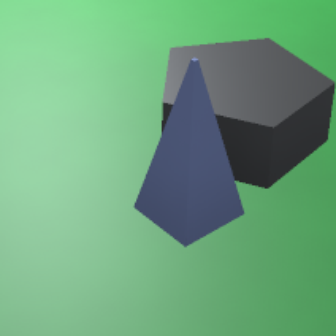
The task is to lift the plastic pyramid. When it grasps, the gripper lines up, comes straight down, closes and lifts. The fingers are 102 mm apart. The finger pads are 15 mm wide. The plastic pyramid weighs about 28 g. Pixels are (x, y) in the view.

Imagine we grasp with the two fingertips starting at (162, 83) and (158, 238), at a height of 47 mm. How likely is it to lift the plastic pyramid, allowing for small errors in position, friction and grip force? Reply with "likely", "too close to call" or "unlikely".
unlikely
